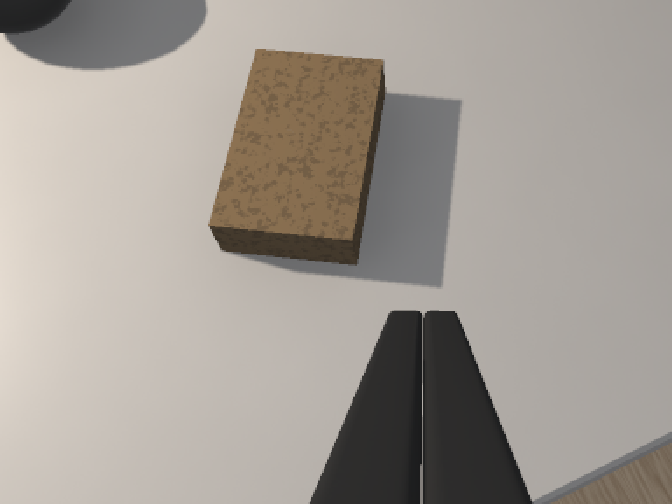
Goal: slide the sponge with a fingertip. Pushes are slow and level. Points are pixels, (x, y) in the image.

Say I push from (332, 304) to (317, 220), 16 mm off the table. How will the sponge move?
It slides along with almost no turn.
